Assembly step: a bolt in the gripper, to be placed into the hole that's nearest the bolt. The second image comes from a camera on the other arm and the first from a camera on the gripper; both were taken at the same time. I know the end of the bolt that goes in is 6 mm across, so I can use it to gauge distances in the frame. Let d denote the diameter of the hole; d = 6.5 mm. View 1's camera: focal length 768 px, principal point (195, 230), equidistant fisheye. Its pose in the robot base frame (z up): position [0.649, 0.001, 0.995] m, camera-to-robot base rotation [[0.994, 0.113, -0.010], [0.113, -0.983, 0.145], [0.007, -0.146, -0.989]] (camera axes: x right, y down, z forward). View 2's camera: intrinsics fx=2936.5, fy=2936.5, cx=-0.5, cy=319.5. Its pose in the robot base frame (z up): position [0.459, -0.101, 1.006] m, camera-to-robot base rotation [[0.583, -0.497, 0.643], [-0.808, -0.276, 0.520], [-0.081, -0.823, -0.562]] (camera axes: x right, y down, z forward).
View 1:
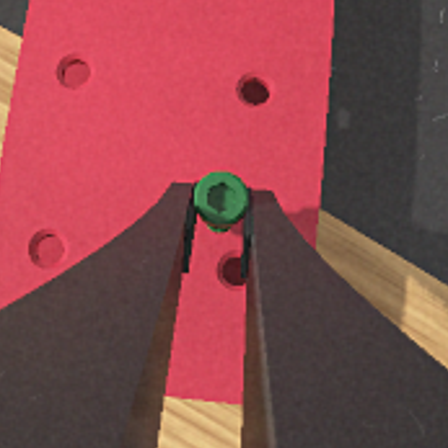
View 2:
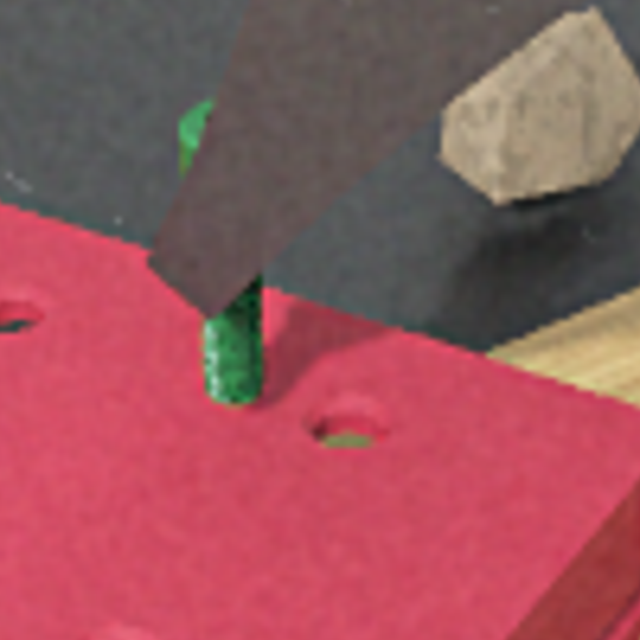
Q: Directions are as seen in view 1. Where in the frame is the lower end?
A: (219, 219)
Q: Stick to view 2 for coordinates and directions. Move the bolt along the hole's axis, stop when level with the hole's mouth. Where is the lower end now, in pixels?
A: (235, 418)
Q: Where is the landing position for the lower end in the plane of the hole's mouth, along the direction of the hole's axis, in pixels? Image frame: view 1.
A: (219, 222)
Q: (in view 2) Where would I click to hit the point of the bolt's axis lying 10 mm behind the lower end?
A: (232, 306)
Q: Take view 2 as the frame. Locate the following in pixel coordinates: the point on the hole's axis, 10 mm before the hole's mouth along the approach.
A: (346, 337)
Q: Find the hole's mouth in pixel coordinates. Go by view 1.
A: (237, 270)
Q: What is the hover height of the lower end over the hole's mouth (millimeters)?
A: 4 mm
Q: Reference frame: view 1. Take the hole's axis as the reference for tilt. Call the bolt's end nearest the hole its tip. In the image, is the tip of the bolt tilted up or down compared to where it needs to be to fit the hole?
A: up
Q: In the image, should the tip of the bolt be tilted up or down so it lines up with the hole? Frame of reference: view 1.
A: down
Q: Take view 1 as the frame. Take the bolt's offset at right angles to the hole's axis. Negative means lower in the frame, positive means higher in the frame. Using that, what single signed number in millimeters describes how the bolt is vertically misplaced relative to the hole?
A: +10 mm
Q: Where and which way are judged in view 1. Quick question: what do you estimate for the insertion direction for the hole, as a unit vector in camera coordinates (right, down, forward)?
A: [-0.01, 0.15, 0.99]
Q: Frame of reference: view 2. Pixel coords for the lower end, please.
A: (234, 388)
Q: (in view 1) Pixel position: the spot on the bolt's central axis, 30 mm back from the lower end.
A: (221, 198)
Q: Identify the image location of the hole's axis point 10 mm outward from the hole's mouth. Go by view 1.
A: (240, 265)
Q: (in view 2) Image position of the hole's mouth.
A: (347, 421)
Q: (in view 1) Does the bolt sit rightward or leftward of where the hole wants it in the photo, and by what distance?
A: Leftward, 4 mm
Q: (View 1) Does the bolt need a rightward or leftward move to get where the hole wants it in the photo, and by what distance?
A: Rightward, 4 mm
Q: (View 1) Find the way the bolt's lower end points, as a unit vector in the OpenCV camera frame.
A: [0.02, 0.11, 0.99]
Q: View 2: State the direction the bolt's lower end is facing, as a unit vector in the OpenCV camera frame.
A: [0.06, 0.80, 0.60]
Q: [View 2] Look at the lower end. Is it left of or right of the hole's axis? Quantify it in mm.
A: left, 11 mm
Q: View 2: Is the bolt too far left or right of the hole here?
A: left
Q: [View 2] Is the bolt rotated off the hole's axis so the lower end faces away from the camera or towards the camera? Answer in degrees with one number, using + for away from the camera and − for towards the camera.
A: 3
